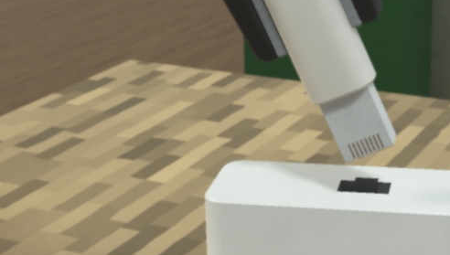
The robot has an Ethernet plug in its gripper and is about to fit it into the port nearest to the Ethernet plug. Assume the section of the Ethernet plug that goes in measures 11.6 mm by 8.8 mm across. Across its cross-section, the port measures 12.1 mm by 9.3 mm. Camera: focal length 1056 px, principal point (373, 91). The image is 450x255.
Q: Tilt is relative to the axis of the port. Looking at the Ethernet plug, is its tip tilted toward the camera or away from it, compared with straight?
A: toward

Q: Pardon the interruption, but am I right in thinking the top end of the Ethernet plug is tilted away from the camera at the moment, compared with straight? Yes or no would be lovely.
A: Yes

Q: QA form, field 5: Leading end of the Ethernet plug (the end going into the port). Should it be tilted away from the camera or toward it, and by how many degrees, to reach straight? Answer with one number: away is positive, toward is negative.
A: 2.4°

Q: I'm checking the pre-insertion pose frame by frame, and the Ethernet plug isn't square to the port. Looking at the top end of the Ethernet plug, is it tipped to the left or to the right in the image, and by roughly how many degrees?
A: To the left, about 23.8°

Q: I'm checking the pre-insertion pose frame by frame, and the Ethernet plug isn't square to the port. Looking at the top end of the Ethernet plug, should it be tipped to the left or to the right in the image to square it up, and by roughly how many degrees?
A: To the right, about 23.8°

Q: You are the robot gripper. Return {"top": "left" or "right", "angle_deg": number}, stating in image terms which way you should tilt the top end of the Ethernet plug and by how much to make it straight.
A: {"top": "right", "angle_deg": 23.8}

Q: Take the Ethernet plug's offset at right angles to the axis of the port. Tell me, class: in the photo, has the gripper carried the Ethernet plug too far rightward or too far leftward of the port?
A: It has carried it too far rightward.

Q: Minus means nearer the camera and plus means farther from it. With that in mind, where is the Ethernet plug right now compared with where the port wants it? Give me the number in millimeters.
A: -7 mm

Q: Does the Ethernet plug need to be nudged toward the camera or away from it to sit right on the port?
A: Away from it

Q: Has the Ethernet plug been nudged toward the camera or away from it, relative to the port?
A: Toward it
